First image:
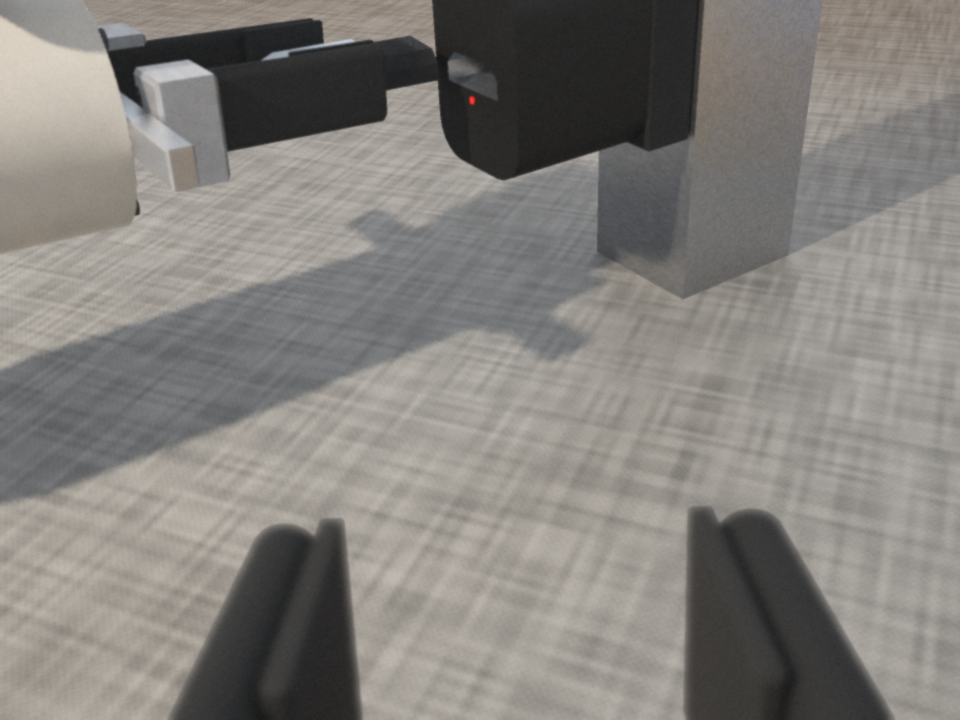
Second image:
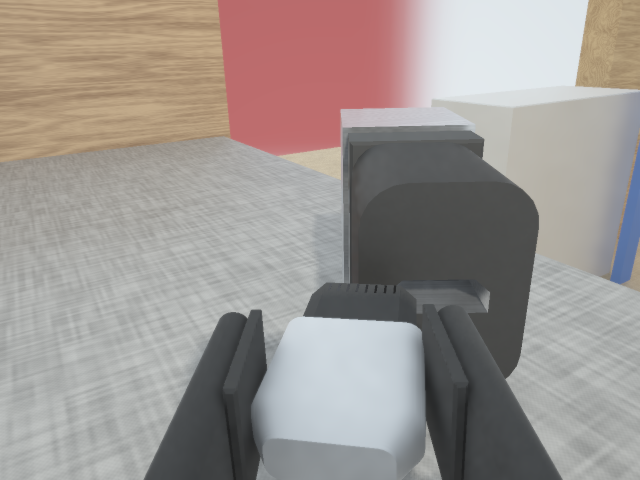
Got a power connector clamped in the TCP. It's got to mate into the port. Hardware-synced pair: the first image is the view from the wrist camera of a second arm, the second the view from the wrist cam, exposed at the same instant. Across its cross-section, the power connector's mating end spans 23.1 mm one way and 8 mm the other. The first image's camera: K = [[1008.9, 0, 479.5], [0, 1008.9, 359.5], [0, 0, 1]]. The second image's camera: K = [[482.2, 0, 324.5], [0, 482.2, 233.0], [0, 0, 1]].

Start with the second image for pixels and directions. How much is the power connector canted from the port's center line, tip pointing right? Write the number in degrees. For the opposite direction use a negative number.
9
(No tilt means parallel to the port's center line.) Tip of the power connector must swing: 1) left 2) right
1
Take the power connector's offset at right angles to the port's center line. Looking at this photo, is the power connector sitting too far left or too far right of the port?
It's sitting too far left.
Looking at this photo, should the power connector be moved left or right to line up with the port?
It should be moved right.
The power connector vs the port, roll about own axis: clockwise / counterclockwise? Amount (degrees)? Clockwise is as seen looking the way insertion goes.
counterclockwise, 1 deg
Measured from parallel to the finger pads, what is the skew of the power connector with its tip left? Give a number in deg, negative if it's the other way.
-9
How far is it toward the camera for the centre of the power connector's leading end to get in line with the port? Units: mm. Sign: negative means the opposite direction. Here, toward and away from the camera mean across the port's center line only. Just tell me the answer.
-6.7
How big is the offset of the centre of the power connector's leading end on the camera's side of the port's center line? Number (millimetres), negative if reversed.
6.7
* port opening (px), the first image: (471, 74)
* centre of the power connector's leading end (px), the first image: (422, 55)
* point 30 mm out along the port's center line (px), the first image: (374, 98)
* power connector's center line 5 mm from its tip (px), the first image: (406, 58)
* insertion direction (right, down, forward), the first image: [0.83, -0.34, 0.45]
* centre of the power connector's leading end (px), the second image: (363, 299)
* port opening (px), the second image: (437, 296)
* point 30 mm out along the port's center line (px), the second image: (472, 380)
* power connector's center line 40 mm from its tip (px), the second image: (334, 434)
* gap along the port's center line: 4.8 mm
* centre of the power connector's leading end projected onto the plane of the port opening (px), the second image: (362, 289)
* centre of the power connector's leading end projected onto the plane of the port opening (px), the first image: (437, 52)
